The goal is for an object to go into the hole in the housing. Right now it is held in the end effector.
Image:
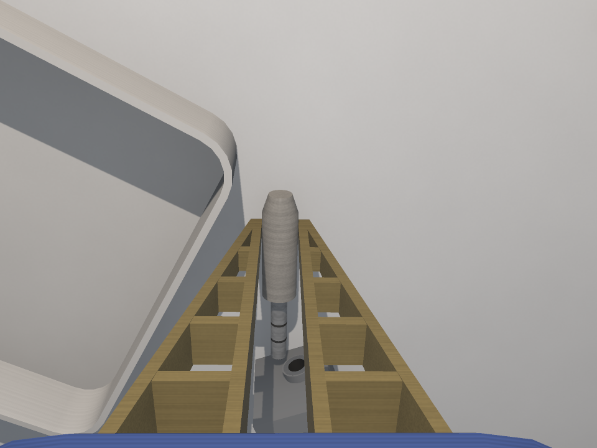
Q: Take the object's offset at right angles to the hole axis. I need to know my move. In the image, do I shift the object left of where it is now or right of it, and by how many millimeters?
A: Right of it, 5.5 mm

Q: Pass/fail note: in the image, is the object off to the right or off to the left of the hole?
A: Off to the left

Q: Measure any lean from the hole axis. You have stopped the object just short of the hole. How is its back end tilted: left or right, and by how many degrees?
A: Right, 19°

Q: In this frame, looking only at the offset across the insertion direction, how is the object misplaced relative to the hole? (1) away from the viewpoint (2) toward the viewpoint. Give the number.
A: 1
